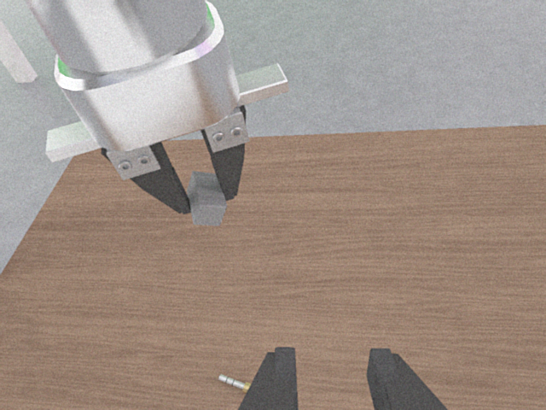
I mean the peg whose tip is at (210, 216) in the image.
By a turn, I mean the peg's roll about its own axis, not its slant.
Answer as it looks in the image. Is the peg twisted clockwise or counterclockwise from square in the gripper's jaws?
clockwise

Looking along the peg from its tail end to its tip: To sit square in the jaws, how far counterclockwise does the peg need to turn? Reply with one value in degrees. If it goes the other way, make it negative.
-31.0

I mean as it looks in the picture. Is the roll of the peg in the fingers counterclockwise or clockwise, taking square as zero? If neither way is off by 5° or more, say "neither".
clockwise

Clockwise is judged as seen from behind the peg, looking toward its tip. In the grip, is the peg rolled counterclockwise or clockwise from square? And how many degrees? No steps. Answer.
counterclockwise, 31.0°
